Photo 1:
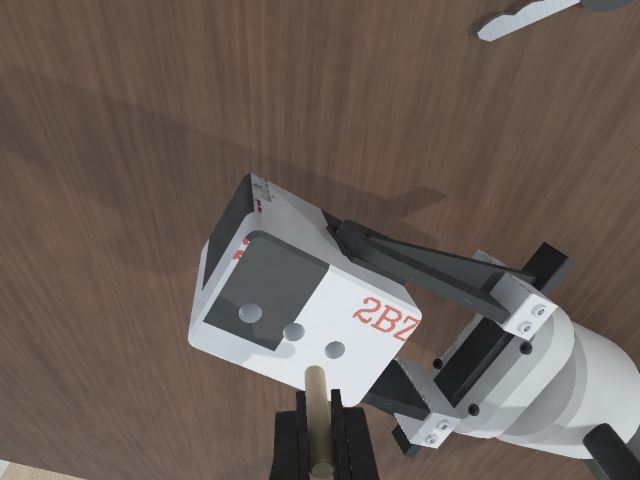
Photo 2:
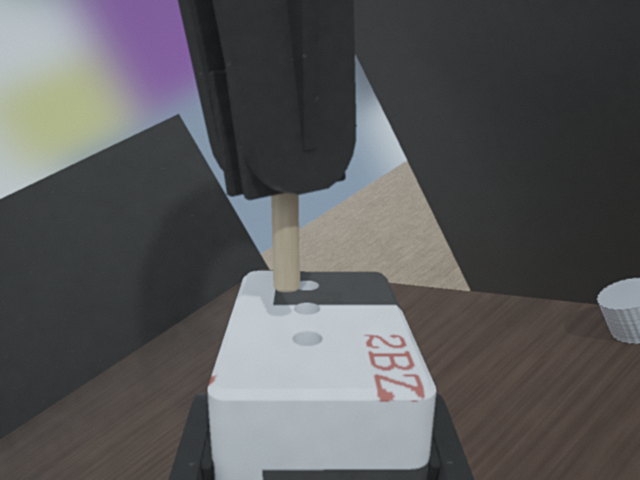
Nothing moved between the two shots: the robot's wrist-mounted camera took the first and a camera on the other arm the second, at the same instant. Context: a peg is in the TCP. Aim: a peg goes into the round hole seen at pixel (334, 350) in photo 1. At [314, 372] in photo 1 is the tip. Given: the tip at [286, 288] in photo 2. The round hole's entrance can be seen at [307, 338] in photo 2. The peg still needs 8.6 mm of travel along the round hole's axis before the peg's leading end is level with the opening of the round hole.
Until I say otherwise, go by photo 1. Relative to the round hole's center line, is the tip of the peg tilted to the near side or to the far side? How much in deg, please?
4° to the far side
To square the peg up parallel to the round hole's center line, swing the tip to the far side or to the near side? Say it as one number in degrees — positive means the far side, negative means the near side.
-4
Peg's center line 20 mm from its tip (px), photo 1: [318, 423]
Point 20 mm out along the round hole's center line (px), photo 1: [349, 396]
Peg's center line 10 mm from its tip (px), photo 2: [285, 242]
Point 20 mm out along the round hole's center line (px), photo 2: [308, 246]
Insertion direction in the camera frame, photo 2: [-0.01, 0.95, 0.31]
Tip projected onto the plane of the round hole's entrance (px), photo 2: [287, 325]
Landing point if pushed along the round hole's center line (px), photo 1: [310, 354]
